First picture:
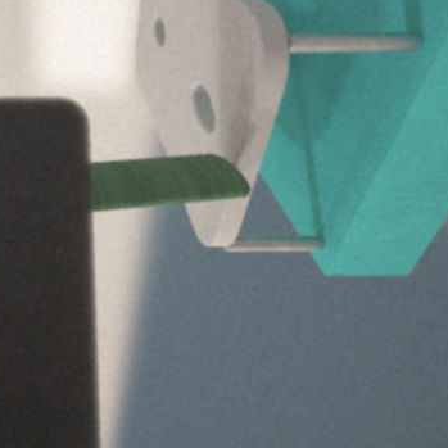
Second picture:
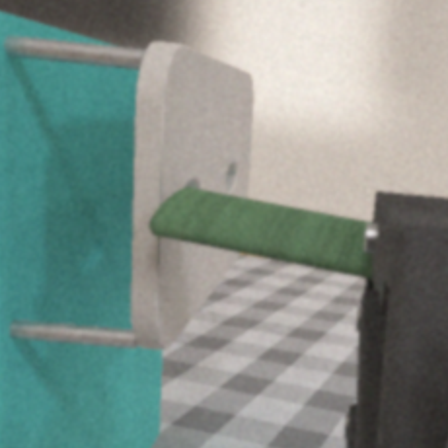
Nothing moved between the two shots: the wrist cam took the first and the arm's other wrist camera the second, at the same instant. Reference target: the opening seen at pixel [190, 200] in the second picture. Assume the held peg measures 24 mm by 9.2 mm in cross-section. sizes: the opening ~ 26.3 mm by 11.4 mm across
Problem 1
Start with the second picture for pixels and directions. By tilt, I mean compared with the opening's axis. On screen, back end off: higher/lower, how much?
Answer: Lower, 5°

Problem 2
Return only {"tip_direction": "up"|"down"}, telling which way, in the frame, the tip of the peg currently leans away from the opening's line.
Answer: {"tip_direction": "up"}

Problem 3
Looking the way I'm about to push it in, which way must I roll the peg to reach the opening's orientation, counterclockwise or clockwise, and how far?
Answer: Clockwise, 15°.

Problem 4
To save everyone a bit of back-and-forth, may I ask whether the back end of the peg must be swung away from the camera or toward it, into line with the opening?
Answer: Away

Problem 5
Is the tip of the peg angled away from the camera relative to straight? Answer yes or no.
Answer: yes

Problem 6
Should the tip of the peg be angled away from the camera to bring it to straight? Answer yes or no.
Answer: no

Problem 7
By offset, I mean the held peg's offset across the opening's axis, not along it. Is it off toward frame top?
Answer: No

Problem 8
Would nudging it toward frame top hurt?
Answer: No

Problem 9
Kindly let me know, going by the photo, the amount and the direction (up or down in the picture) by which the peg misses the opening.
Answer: Down, 3.1 mm

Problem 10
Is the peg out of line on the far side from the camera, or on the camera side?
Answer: On the camera side, 34.7 mm.
